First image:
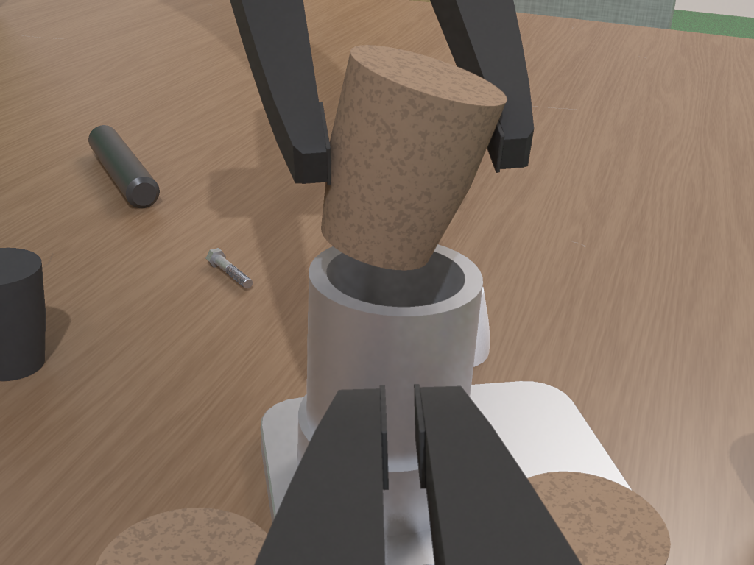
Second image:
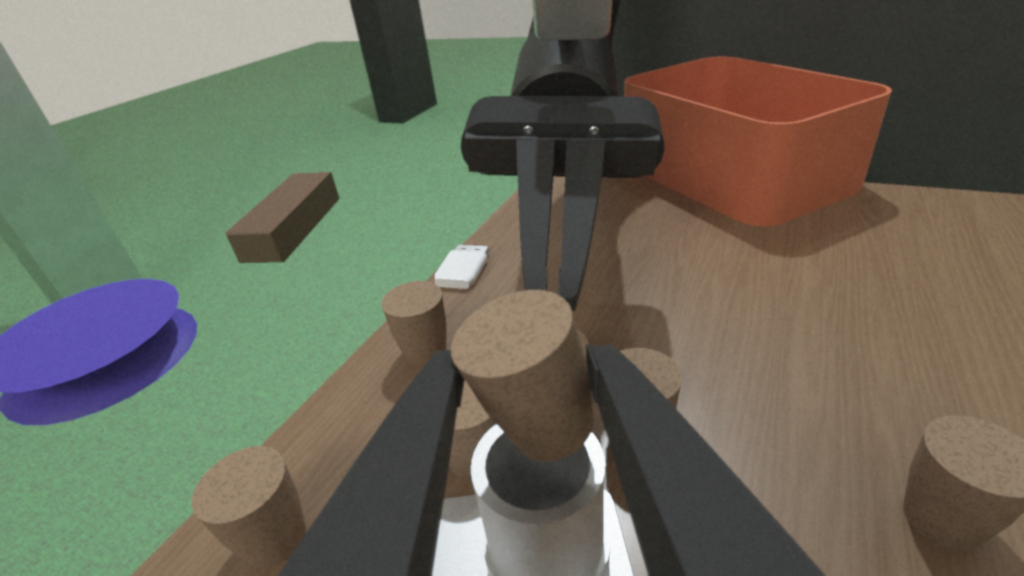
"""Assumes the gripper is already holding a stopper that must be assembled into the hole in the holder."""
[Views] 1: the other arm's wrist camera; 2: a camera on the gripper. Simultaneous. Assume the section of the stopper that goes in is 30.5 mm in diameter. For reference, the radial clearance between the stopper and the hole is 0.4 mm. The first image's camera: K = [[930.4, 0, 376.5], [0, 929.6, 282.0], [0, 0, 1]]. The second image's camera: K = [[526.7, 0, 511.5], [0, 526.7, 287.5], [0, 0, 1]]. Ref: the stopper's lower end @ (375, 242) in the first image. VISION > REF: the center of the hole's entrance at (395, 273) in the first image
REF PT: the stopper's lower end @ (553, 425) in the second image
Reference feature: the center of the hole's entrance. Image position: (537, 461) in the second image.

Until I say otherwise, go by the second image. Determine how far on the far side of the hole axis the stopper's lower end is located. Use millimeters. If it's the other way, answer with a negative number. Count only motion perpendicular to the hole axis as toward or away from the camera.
4

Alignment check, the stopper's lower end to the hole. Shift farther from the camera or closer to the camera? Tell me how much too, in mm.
Closer, 4 mm

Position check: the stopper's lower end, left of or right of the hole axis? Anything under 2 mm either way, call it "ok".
Right

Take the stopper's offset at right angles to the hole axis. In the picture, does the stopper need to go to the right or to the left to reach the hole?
It needs to go to the left.

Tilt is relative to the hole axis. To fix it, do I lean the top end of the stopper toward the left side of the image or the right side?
Right side

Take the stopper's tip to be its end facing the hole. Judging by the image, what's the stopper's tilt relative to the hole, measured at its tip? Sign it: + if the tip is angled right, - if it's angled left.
14°
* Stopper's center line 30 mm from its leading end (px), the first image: (417, 111)
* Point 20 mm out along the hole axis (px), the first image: (401, 190)
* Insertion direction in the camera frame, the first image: [-0.05, 0.89, 0.46]
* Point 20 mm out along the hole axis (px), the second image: (531, 415)
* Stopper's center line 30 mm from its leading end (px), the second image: (520, 352)
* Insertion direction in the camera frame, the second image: [0.10, 0.82, 0.57]
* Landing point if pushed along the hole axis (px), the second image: (555, 447)
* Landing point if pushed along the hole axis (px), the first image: (373, 283)
